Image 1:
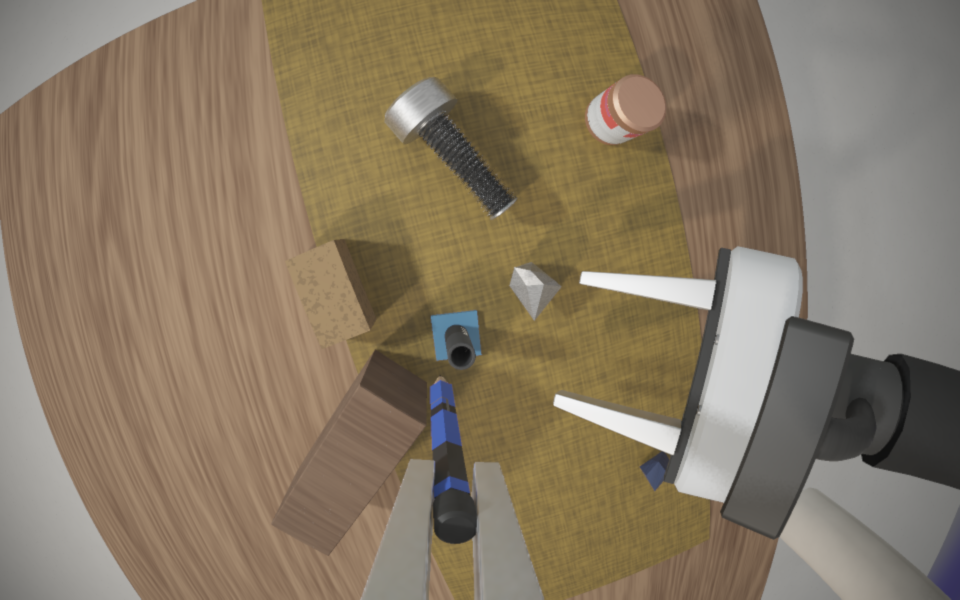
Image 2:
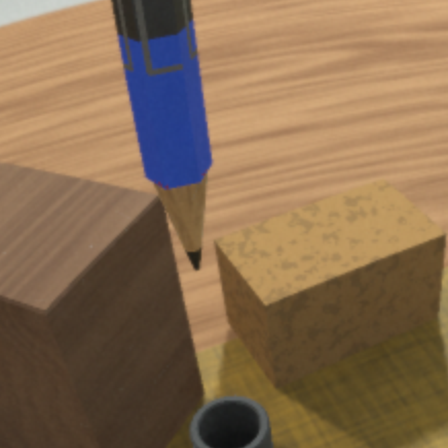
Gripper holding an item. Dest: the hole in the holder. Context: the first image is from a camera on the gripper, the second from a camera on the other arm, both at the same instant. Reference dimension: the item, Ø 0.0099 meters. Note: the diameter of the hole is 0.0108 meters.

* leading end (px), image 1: [440, 376]
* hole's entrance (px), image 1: [461, 356]
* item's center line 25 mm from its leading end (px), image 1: [442, 397]
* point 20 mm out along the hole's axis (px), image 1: [465, 369]
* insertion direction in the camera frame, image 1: [-0.10, -0.16, 0.98]
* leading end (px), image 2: [197, 268]
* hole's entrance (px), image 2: [229, 425]
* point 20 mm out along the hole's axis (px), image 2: [212, 344]
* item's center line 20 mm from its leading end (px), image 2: [177, 163]
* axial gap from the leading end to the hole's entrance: 26.0 mm
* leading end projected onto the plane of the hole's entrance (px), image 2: [218, 378]
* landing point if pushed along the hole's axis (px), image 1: [438, 358]
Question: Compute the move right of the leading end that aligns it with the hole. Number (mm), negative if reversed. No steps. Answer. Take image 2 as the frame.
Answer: 0.1
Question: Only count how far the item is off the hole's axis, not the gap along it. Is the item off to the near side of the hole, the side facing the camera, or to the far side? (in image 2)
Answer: far
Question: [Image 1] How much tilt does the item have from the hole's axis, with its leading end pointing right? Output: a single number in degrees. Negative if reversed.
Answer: 0
